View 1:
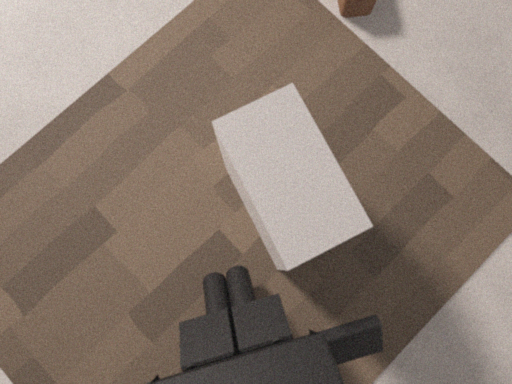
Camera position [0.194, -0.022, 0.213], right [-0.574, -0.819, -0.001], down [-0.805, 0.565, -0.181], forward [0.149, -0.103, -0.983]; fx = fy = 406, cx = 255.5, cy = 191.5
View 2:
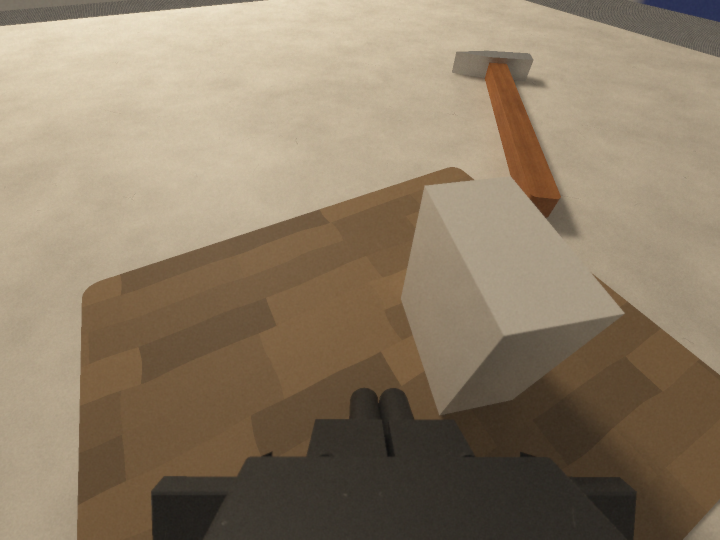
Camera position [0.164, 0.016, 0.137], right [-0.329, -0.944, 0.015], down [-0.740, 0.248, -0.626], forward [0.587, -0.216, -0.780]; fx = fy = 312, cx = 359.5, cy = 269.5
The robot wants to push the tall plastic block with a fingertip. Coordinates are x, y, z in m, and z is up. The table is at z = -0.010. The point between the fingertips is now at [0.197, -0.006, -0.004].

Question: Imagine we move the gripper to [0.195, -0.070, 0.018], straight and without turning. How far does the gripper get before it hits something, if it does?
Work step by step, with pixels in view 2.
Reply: Path of the gripper's tip: [378, 406] to [530, 343]
Height above the table: 0.006 m to 0.028 m
After 0.015 m, a finger hits the tall plastic block at [439, 388].
Answer: About 0.015 m
